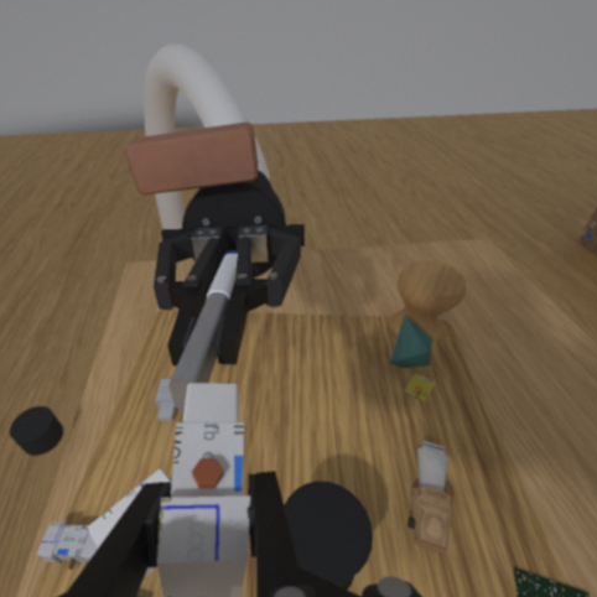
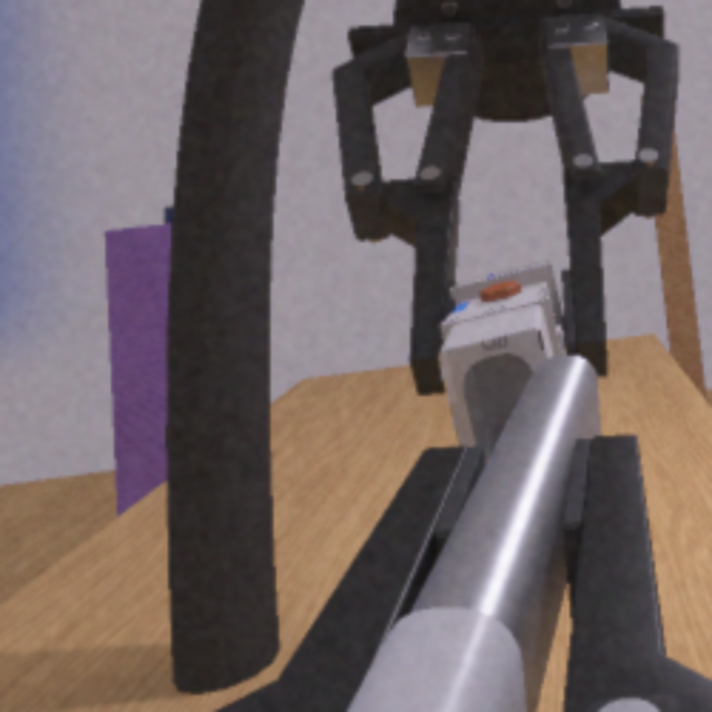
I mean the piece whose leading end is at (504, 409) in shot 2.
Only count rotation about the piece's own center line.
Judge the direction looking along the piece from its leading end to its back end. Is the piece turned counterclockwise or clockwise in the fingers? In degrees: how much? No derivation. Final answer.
counterclockwise, 8.5 degrees
